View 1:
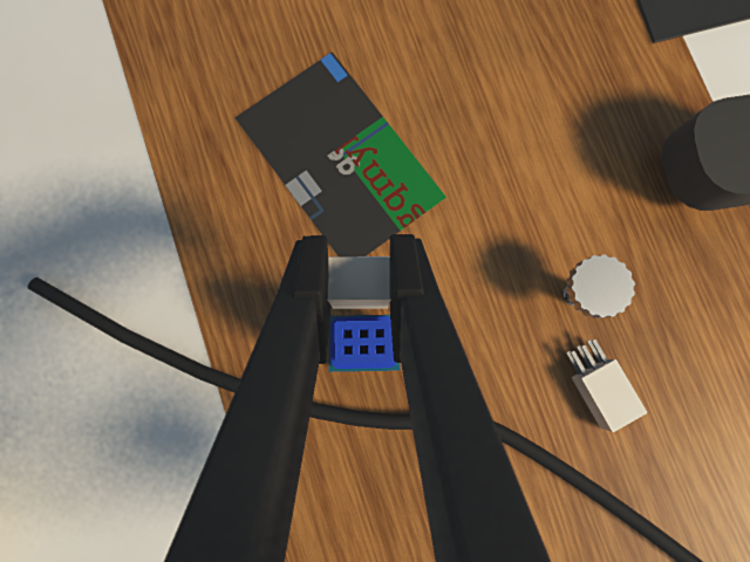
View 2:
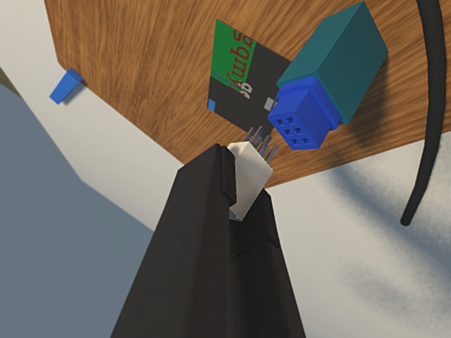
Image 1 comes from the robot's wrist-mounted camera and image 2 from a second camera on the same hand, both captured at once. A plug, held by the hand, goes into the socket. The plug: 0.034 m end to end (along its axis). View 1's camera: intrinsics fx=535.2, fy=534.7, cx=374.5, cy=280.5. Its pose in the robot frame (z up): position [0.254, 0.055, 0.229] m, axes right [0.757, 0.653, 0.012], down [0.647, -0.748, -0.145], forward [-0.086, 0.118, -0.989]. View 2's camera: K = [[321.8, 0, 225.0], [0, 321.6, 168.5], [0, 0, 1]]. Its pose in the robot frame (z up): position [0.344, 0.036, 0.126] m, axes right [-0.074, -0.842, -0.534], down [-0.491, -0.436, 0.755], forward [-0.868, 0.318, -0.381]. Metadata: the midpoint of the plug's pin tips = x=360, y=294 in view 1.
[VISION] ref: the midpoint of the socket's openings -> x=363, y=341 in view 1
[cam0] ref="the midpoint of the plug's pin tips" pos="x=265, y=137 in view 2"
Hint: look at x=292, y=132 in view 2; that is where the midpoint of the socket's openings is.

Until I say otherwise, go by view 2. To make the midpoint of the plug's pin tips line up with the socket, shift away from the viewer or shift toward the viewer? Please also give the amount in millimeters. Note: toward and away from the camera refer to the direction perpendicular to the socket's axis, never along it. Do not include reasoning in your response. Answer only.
Toward, 13.0 mm
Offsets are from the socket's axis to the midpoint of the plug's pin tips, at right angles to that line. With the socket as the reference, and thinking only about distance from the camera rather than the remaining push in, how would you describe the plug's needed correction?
Closer to the camera
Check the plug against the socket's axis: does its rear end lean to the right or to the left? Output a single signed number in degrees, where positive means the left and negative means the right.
0
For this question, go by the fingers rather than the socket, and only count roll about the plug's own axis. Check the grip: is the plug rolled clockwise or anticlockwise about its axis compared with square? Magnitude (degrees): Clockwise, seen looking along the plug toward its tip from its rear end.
Clockwise, 1 degree
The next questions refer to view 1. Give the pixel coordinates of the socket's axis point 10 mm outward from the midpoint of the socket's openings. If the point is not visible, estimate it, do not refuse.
x=363, y=340
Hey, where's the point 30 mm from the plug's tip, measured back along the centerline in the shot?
x=359, y=280
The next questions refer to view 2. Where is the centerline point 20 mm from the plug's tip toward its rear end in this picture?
x=239, y=175
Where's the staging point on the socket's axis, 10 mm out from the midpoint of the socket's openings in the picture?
x=279, y=152
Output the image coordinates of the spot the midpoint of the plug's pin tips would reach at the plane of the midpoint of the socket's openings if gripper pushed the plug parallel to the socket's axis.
x=265, y=137
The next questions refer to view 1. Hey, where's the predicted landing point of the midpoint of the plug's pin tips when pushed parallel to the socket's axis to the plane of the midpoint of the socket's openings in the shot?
x=360, y=294
